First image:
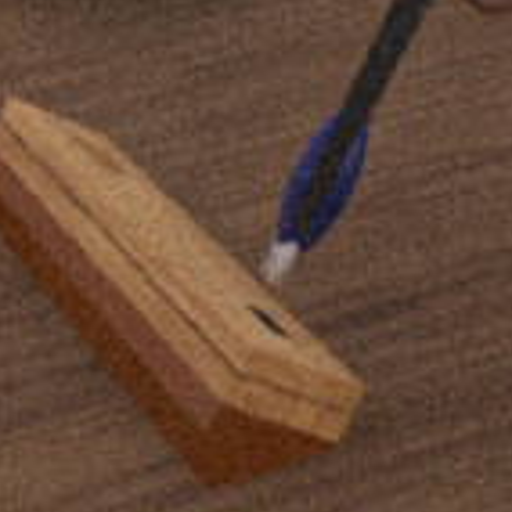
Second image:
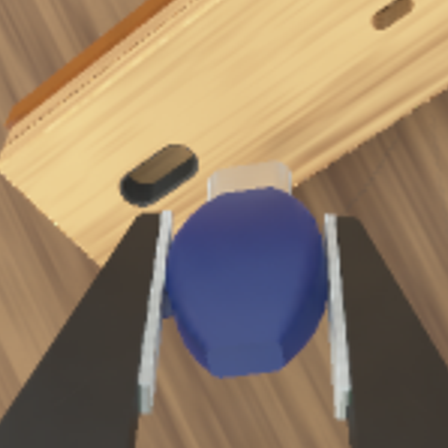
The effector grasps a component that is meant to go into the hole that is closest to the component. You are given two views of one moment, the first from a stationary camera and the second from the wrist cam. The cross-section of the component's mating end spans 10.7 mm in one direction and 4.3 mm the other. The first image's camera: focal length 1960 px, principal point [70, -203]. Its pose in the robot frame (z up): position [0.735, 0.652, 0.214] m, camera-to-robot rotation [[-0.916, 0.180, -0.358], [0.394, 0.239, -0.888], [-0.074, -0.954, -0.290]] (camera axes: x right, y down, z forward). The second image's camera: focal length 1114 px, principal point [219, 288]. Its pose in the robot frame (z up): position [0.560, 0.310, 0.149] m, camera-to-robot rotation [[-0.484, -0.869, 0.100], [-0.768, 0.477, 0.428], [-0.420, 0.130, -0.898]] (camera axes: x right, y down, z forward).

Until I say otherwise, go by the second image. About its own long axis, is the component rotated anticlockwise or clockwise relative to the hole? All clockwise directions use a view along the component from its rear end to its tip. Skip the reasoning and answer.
clockwise

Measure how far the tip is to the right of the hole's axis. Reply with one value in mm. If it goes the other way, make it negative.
+11.8

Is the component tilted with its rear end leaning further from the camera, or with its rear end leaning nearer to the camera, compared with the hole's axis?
nearer

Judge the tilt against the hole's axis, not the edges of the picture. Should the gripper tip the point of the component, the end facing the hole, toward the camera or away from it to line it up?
Toward the camera

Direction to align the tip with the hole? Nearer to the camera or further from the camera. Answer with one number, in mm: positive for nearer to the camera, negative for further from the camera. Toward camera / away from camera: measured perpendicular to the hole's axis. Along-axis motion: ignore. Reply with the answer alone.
-4.6

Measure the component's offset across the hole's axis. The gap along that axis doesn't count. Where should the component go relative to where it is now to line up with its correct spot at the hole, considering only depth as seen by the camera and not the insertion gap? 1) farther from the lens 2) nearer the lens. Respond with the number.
1

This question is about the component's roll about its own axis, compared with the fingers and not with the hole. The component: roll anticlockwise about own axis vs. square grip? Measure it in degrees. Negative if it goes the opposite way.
+11
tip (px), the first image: [272, 278]
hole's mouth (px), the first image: [268, 321]
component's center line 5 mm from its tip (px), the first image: [284, 255]
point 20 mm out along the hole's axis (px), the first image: [320, 225]
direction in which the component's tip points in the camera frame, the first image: [-0.45, 0.89, 0.00]
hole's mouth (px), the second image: [158, 176]
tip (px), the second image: [249, 178]
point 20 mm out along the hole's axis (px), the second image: [140, 265]
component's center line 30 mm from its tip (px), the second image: [246, 323]
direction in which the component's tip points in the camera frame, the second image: [0.03, -0.59, 0.81]
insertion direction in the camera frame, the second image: [0.06, -0.61, 0.79]
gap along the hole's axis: 4.8 mm
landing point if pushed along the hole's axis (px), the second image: [251, 159]
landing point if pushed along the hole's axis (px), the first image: [260, 300]
